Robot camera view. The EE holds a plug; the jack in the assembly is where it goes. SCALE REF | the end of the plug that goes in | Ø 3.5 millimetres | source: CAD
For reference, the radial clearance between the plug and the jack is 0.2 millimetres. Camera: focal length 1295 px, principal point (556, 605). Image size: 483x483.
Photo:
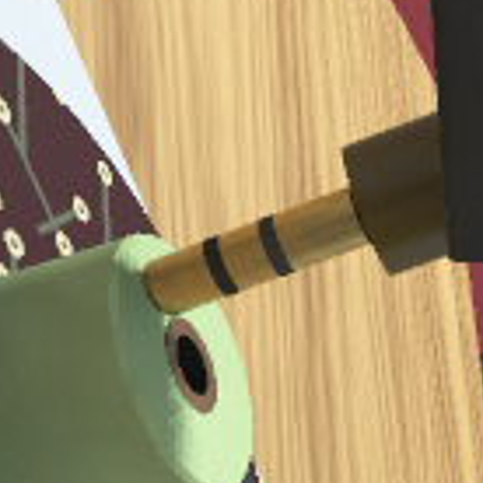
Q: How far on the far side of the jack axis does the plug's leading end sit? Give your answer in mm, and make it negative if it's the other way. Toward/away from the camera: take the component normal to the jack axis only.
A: -2.5
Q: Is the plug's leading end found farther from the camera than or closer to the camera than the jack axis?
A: Closer
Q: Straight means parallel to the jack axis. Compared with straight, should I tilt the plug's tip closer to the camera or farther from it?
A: Farther from the camera.
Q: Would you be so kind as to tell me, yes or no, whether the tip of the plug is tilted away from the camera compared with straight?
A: No
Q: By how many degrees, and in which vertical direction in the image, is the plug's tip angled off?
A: 4° down
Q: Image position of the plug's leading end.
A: (152, 292)
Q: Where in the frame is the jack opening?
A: (191, 365)
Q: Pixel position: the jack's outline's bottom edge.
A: (202, 395)
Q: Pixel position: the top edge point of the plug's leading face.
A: (144, 272)
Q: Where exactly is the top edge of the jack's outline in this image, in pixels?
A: (181, 335)
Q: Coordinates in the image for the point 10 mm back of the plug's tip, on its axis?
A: (305, 235)
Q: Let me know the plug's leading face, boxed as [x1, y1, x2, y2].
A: [141, 272, 162, 311]
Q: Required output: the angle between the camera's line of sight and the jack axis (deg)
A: 66
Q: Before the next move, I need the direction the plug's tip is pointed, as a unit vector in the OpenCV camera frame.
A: [-0.94, 0.32, 0.10]
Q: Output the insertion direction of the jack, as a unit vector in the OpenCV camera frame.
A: [-0.95, 0.22, 0.20]
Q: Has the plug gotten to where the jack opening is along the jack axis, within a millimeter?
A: Yes
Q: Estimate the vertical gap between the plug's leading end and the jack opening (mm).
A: 0.3
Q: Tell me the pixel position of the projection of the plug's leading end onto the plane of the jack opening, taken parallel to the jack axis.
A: (147, 293)
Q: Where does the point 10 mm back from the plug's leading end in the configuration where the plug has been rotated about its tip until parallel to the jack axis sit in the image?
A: (304, 246)
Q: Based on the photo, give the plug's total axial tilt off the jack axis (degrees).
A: 8
